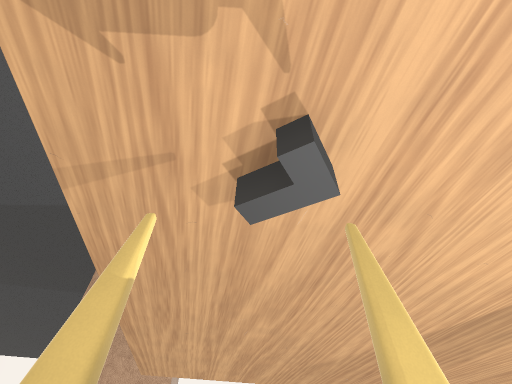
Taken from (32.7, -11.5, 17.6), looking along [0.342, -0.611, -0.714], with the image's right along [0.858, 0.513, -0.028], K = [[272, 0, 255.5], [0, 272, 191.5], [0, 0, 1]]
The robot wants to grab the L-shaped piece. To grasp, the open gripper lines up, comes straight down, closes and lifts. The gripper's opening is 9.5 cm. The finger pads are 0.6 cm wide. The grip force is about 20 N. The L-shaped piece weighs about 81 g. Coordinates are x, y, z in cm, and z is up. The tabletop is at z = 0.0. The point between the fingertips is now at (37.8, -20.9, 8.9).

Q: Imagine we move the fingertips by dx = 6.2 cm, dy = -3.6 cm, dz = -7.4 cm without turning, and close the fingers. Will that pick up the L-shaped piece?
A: No.

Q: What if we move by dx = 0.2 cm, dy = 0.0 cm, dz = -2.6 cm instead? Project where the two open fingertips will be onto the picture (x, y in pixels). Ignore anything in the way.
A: (173, 182) and (339, 191)

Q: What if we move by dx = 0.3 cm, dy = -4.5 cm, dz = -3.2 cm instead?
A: (154, 217) and (292, 224)
